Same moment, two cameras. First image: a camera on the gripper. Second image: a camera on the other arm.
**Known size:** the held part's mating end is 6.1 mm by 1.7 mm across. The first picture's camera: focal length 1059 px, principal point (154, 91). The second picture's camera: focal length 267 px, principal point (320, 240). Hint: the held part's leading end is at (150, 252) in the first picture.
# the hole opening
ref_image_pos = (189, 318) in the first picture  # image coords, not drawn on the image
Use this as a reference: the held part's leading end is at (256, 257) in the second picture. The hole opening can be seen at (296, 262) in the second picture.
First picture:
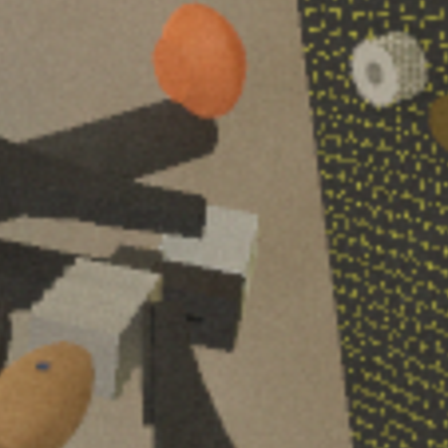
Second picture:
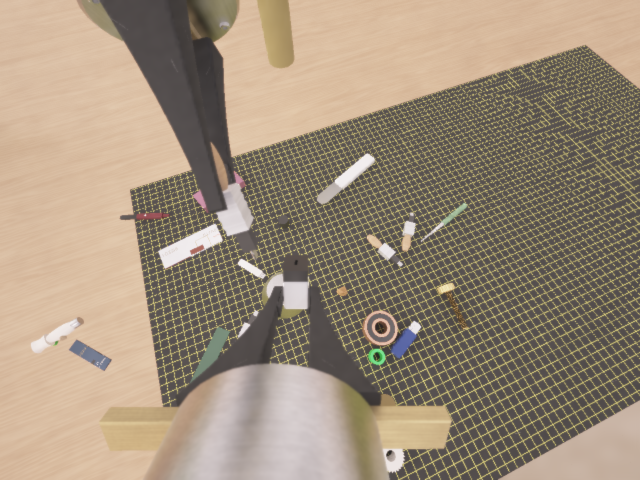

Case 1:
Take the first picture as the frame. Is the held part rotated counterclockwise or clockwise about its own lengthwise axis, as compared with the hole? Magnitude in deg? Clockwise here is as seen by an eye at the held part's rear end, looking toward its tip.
Unclear from this view: somewhere between 5 degrees clockwise and 27 degrees counterclockwise. A closer look or another angle would help.
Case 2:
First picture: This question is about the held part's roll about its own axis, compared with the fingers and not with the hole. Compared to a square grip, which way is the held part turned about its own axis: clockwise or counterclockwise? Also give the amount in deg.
Can't tell exactly from this view: somewhere between 32 degrees clockwise and 0 degrees. A closer look or another angle would help.
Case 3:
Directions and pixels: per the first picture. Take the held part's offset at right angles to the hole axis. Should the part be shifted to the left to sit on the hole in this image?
No
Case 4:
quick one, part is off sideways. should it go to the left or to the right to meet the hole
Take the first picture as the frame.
to the right
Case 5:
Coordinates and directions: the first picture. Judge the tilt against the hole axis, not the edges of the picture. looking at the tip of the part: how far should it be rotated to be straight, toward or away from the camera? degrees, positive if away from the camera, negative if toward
-16°
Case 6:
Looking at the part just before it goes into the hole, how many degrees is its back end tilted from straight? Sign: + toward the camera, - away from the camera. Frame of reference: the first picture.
+16°
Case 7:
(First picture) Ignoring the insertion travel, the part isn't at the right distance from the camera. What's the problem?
It's too close to the camera.
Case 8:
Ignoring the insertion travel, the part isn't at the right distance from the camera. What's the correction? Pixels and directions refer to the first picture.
Move it farther from the camera.
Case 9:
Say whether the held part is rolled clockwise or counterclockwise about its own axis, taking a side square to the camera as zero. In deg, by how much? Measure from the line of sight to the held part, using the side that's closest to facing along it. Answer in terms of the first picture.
Hard to tell from this view: probably between 1 degree counterclockwise and 46 degrees counterclockwise. I'd look again from closer, or from another side.
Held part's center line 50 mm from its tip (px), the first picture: (55, 379)
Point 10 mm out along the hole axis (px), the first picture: (179, 352)
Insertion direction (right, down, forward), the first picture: [0.24, -0.52, 0.82]
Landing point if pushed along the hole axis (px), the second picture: (257, 268)
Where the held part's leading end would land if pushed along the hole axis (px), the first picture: (159, 227)
